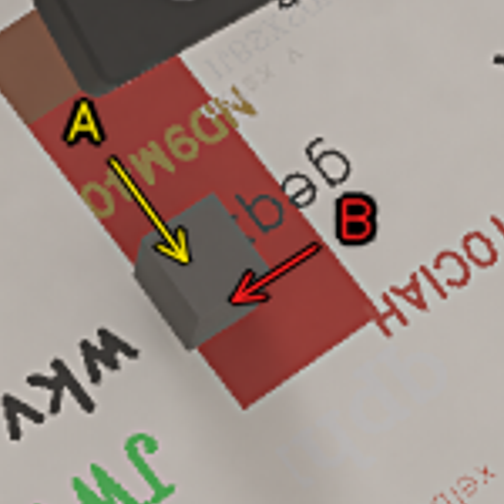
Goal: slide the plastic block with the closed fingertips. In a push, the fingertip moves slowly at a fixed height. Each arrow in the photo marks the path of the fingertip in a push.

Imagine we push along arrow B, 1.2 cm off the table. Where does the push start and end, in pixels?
From [315, 247] to [234, 300]

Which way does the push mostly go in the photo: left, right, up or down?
left

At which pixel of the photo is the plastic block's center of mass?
[200, 273]

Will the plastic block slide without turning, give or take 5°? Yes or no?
No
